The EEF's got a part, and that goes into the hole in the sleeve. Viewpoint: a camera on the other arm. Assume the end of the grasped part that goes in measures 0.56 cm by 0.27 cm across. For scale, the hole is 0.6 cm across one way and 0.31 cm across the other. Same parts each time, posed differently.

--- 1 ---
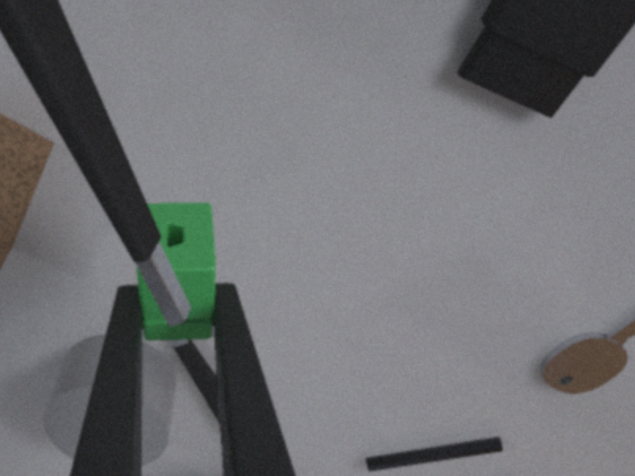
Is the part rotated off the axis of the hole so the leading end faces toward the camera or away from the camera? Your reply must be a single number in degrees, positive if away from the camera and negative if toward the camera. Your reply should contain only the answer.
-13.9

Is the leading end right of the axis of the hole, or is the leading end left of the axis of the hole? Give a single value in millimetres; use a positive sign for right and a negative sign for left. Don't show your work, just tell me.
1

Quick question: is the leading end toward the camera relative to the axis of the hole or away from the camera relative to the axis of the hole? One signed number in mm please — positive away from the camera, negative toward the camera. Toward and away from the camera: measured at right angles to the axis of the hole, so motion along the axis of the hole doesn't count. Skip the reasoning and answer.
-21

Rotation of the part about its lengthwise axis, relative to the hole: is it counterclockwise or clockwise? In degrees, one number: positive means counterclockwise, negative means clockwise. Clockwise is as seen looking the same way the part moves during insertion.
-19.5

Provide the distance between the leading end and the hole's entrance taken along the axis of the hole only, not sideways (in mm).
3 mm

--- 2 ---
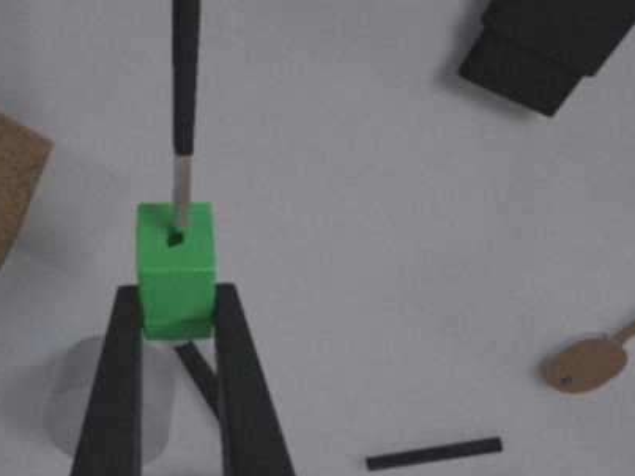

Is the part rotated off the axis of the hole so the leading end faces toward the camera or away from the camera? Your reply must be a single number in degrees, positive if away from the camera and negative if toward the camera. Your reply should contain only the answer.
-20.8

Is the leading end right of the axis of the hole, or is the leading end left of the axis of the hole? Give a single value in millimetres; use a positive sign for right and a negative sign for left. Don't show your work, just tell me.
1

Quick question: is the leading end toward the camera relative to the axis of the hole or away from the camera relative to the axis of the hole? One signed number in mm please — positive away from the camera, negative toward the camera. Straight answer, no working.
0

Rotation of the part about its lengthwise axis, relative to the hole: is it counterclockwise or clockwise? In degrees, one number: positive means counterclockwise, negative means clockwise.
5.4

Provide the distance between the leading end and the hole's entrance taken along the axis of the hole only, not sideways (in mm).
2 mm

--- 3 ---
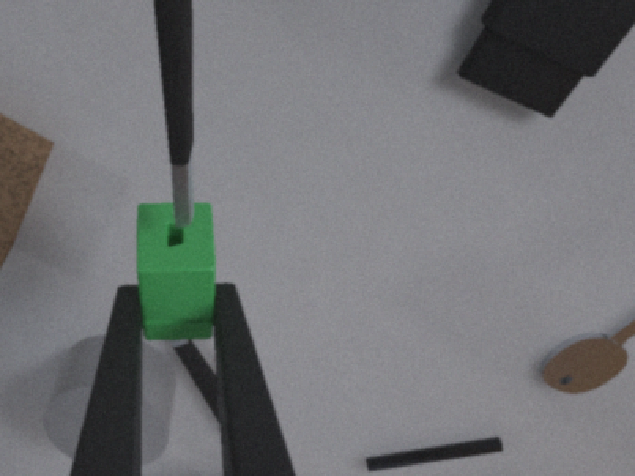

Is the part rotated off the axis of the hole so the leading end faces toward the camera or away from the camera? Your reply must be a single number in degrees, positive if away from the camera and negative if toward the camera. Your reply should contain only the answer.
0.0

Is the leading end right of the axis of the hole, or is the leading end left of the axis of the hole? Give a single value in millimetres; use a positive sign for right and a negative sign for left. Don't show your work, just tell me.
2

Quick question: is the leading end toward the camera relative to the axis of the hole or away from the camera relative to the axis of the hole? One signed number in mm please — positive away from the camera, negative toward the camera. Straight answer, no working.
-3

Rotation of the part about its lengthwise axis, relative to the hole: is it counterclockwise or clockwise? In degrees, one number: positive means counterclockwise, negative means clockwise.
-11.5

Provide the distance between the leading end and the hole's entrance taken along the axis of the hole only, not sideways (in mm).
7 mm

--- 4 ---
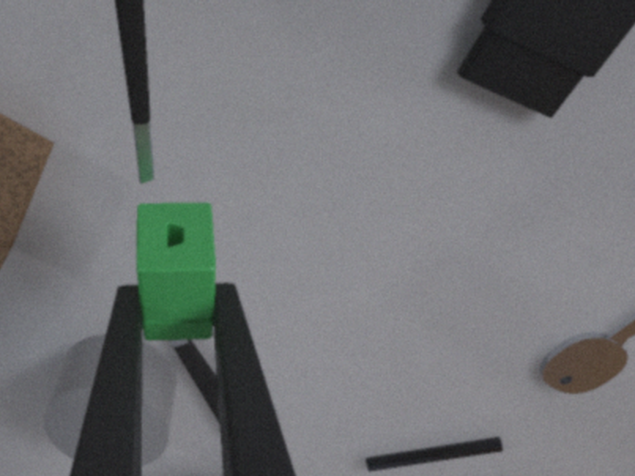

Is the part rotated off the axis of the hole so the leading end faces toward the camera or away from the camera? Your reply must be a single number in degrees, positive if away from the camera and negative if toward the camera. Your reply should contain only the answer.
7.4

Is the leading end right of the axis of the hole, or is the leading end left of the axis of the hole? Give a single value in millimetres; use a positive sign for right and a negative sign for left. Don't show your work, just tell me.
-5

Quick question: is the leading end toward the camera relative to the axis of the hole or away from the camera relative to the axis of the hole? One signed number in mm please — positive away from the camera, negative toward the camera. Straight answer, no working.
5

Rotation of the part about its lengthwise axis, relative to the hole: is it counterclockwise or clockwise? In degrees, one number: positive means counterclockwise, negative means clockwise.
1.4

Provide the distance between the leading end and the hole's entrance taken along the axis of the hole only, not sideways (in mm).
11 mm

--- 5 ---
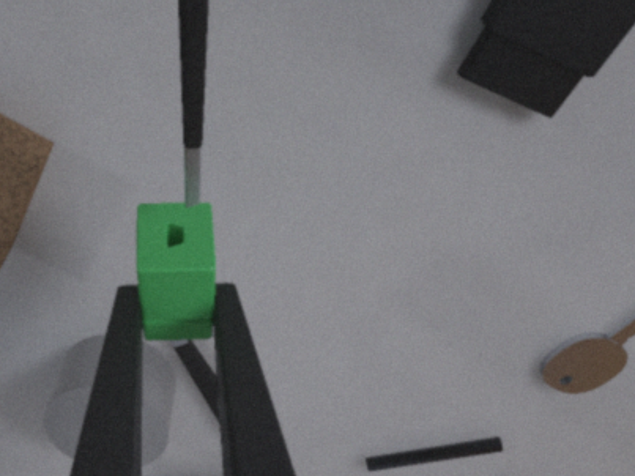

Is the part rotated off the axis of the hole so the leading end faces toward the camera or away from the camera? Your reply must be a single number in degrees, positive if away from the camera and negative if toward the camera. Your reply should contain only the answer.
5.2

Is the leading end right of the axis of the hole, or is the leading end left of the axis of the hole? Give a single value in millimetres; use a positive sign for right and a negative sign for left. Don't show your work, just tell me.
3

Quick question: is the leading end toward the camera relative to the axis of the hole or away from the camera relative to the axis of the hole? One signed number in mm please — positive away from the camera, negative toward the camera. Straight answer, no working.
0

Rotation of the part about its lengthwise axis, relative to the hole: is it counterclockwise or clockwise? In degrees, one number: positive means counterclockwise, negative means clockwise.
0.0

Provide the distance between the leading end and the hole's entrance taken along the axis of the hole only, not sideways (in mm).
10 mm

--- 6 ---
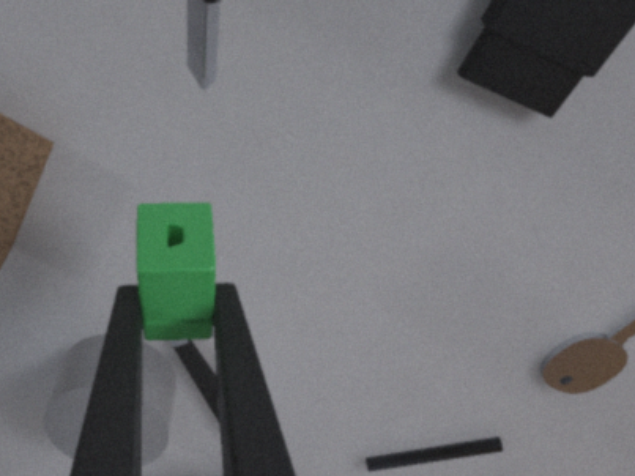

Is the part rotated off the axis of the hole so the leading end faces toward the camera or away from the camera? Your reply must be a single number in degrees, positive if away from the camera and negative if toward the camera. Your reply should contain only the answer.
10.3

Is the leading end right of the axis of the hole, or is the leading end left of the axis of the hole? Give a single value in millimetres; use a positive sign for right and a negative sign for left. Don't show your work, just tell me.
5

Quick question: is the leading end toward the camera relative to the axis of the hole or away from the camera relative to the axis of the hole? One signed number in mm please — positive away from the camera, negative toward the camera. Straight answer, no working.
2

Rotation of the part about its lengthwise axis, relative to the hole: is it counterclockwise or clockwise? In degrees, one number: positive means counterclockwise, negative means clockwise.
23.9

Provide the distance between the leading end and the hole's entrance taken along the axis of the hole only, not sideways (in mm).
31 mm

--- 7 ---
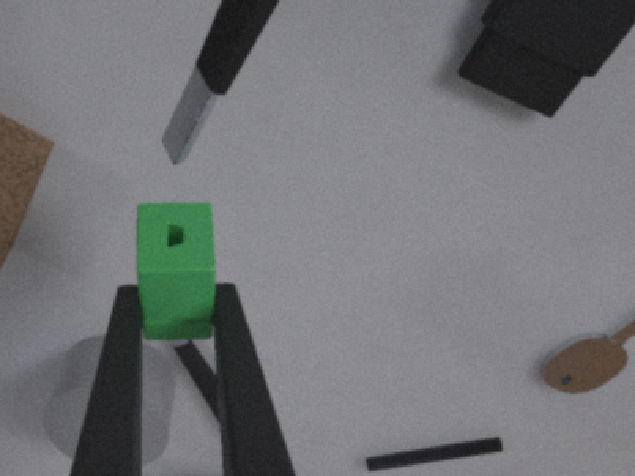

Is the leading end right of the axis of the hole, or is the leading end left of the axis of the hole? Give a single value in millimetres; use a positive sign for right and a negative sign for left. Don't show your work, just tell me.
0

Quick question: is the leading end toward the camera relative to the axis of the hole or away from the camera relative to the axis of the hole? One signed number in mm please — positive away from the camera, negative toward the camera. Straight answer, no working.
-2

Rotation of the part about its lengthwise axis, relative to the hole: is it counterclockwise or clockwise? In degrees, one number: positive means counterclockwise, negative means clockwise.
23.0

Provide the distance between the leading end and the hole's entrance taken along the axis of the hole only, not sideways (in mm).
20 mm

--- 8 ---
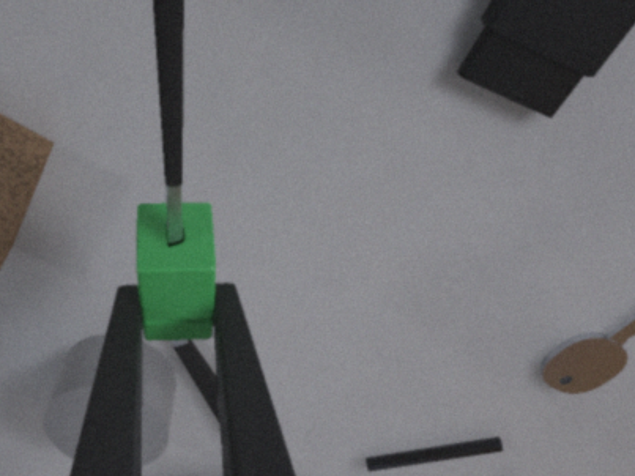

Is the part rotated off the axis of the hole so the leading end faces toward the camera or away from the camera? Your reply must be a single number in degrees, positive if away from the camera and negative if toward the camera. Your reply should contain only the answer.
0.0

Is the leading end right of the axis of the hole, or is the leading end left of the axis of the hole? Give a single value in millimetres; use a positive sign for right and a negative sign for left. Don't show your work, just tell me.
0

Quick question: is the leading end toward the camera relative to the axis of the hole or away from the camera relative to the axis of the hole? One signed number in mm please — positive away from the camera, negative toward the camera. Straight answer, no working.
0

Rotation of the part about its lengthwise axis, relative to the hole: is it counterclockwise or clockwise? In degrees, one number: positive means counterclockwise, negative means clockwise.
0.0

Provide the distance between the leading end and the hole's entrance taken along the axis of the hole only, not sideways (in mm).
0 mm
